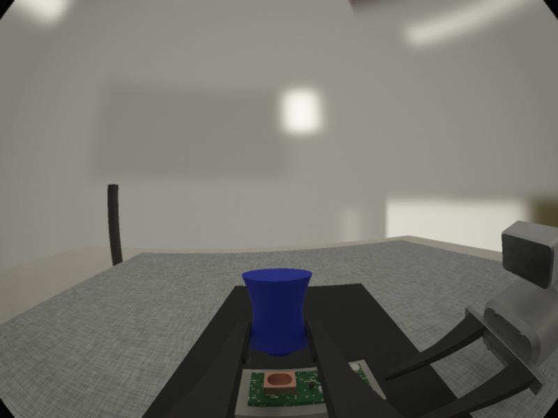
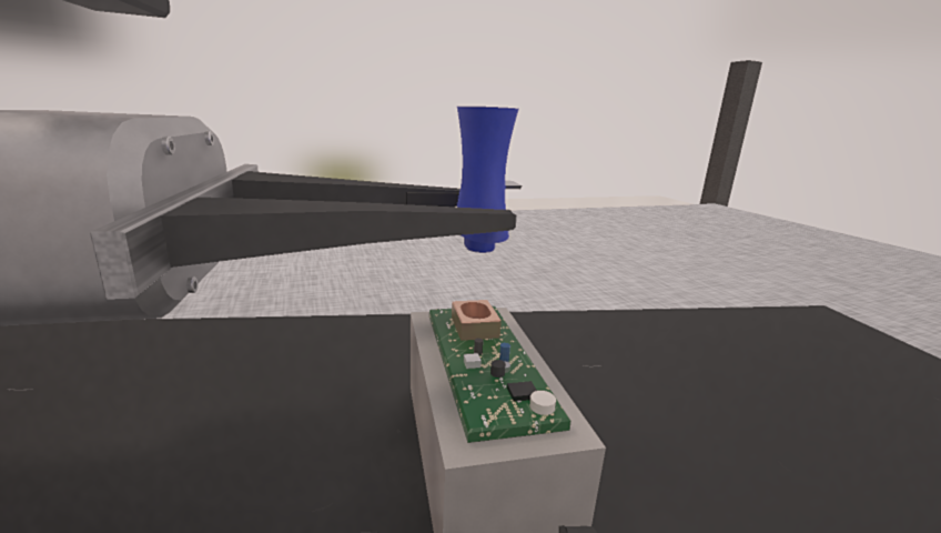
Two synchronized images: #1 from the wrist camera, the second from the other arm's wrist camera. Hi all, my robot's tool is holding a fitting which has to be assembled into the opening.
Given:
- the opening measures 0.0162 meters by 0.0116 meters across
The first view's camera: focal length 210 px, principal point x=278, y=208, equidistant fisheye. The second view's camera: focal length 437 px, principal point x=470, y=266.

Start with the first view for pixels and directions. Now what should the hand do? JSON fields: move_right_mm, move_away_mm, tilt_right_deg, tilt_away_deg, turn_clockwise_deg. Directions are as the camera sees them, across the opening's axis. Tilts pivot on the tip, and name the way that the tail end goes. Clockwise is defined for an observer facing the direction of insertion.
{"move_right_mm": 0.0, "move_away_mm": 0.0, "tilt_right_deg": 0, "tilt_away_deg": 0, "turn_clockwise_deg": 0}
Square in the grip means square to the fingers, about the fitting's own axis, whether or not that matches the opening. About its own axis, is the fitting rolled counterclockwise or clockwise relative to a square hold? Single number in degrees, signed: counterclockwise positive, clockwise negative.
0
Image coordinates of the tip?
x=278, y=351
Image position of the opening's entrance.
x=279, y=379
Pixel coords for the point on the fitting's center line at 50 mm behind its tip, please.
x=276, y=275
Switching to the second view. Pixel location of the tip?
x=479, y=247
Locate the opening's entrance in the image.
x=475, y=310
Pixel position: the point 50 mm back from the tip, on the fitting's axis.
x=486, y=108
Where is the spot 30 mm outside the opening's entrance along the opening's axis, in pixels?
x=479, y=238
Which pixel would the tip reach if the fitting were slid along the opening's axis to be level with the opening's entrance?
x=475, y=310
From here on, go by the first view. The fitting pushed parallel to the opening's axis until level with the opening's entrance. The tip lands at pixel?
x=279, y=379
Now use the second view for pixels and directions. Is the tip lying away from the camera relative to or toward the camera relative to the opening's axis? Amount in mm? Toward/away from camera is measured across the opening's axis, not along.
0.0 mm
